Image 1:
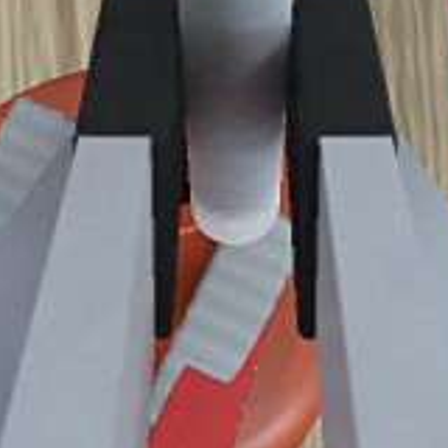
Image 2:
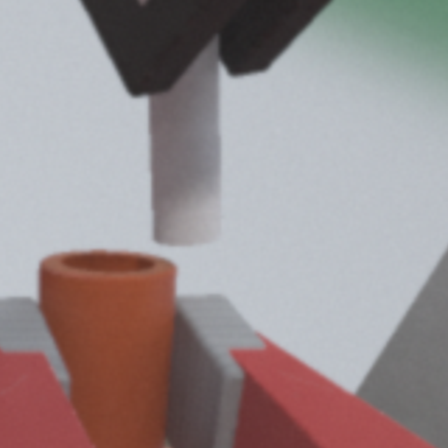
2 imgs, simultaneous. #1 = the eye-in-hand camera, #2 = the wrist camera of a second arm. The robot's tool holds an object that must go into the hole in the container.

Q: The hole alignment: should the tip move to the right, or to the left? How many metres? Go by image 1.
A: left, 0.008 m
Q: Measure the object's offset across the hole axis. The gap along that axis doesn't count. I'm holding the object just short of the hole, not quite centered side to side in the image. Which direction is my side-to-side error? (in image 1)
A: Rightward.
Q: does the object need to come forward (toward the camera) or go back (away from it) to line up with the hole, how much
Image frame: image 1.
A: back, 5 mm
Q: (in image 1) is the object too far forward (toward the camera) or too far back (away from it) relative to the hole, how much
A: too far forward, 5 mm
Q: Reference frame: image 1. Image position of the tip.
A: x=235, y=203
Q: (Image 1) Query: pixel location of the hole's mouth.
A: x=159, y=151
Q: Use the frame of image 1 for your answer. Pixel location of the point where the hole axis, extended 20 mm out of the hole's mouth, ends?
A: x=178, y=58
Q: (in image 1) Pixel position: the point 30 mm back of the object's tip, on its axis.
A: x=235, y=55
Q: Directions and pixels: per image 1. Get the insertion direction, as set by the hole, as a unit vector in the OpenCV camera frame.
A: [-0.12, 0.46, 0.88]
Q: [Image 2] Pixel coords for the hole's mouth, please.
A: x=107, y=262
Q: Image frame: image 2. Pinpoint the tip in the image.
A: x=187, y=237
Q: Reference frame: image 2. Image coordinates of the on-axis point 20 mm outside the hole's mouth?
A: x=116, y=105
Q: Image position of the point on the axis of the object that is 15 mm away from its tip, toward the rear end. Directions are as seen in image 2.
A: x=184, y=118
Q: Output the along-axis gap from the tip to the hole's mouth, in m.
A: 0.004 m
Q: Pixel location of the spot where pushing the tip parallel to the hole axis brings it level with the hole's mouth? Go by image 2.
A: x=185, y=266
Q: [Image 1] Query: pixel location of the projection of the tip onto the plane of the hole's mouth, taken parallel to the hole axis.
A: x=230, y=217
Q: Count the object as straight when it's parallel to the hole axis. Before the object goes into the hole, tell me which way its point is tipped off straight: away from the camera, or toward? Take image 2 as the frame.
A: Away
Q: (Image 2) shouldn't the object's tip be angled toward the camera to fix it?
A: yes
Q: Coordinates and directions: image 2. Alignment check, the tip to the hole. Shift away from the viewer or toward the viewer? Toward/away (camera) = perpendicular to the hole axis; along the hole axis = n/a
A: away
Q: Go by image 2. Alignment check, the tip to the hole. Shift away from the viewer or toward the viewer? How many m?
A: away, 0.001 m
